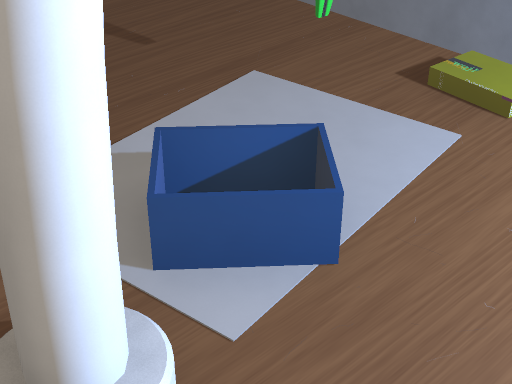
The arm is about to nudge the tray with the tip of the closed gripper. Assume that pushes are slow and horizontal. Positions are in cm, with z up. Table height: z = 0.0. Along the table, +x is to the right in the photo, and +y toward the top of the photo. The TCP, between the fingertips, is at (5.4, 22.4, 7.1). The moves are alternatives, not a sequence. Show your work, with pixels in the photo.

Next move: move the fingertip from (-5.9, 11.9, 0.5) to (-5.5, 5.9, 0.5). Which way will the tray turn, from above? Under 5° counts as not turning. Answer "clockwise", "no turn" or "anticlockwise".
Center of mass: (242, 200)
Path: (171, 154) to (168, 201)
Looking along the push, its line passes 4.8 cm right of the center of mass.
Pushing on the right turns it counterclockwise.
Answer: anticlockwise

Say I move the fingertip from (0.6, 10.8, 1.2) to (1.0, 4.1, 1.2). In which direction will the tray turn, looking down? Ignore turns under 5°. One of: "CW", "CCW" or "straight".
Center of mass: (242, 200)
Path: (261, 154) to (268, 208)
Looking along the push, its line passes 1.6 cm left of the center of mass.
Pushing on the left turns it clockwise.
Answer: CW

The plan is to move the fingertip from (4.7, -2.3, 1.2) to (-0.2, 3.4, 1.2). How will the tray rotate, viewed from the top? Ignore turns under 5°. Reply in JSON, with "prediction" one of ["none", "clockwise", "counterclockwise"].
Center of mass: (242, 200)
Path: (337, 274) to (249, 214)
The line of the push goes through the center of mass.
The fingertip meets that side 37° from head-on, so it slides along it, and the force ends up right of the center of mass.
That turns it counterclockwise.
Answer: {"prediction": "counterclockwise"}
